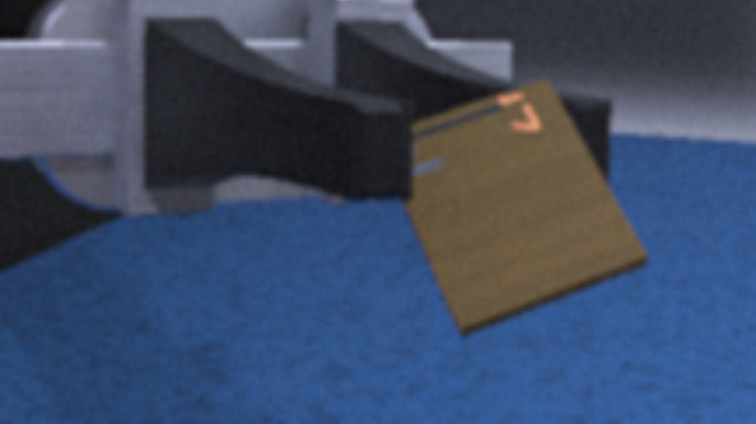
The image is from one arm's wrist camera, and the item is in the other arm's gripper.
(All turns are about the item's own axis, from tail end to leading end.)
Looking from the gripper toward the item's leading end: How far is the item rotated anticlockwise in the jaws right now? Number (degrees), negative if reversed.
-24

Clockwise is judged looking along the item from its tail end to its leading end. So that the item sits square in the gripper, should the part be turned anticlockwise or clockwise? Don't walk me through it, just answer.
anticlockwise

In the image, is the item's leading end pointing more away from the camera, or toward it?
toward

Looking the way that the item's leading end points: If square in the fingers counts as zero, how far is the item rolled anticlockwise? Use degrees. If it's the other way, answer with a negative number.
-24
